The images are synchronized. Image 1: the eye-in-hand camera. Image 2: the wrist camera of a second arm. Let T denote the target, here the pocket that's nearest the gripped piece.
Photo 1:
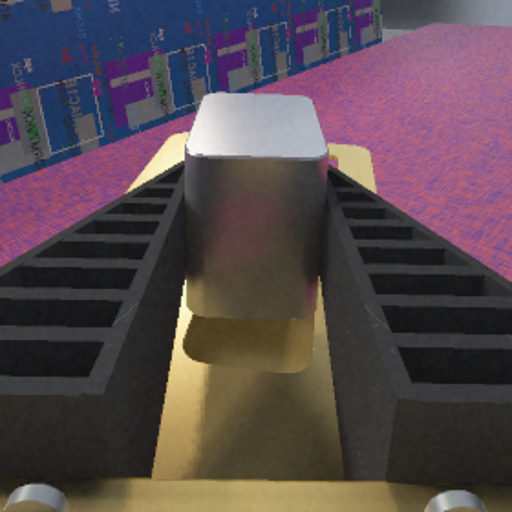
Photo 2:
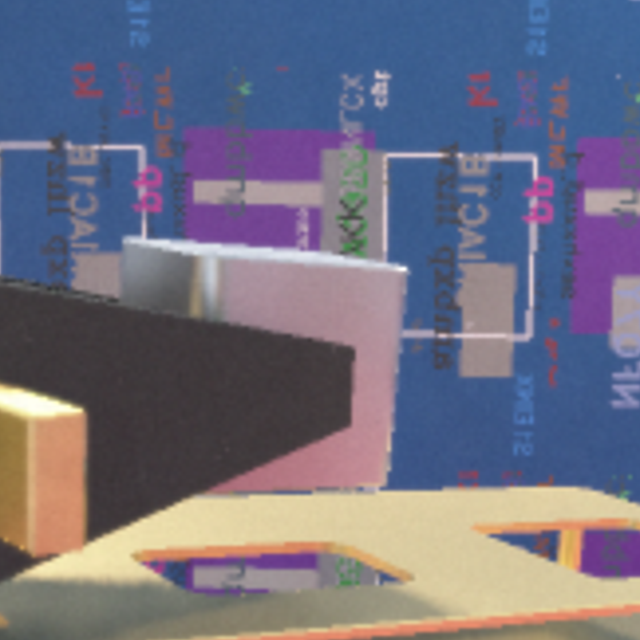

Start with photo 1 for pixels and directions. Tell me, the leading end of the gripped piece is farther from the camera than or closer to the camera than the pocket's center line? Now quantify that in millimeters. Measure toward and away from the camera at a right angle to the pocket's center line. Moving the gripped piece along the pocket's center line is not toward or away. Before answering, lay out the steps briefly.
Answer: Photo 1: leading end at [252, 260], pocket at [256, 302]
Photo 2: leading end at [251, 473], pocket at [273, 566]
Let g be the gap along the axis, d the offset away from photo 1's camera, and s the offset to the right in photo 1
s ≈ -1.1 mm
In photo 1 it looks 8.4 mm out along the axis: 0.77 g + 0.64 d = 8.4
In photo 2 it looks -4.2 mm across the axis (right is positive): 0.81 d + 0.58 s = -4.2
Solving: g = 14.6 mm, d = -4.4 mm
Answer: closer, 4.4 mm
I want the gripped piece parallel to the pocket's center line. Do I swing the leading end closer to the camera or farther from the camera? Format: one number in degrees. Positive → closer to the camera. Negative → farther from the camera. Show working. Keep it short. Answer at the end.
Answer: Leading end at [252, 260]
30 mm back along its center line: [257, 132]
If it were straight, that would be at [256, 132]
The difference has a component of 0.8 px farther from the camera
At about 1.86 px/mm, that's 0.8 / 1.86 = 0.4 mm
Its tail end leans asin(0.4 / 30) = 1° that way, so its leading end points closer to the camera
Answer: -1
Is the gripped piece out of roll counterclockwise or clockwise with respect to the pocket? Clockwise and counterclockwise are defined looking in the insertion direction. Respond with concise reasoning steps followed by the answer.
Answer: Across its leading end, its midline runs from [194, 258] to [310, 262]
Matched to the pocket, that would run from [196, 254] to [310, 266]
So it's rolled about 8° counterclockwise
Answer: counterclockwise
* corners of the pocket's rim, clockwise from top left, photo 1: [216, 248], [317, 258], [311, 377], [175, 359]
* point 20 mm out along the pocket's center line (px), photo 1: [258, 227]
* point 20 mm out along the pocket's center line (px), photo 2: [282, 438]
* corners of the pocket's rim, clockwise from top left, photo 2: [119, 551], [339, 540], [427, 581], [195, 597]
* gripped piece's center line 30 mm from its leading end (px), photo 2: [266, 271]
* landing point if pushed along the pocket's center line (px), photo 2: [245, 566]
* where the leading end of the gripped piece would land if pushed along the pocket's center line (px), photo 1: [251, 315]
